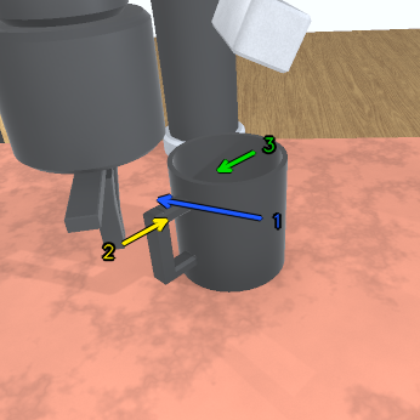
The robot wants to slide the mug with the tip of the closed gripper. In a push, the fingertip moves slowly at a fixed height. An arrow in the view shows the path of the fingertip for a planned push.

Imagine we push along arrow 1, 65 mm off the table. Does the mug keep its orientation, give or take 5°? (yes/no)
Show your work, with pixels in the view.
The push goes from [260, 218] to [159, 199].
In the view, it goes mostly left.
The center of mass is at [224, 221]. Projected to the push's height, it's at [222, 183].
The push's line passes below the center of mass.
Pushing left, below the center of mass, turns it clockwise.
Answer: no
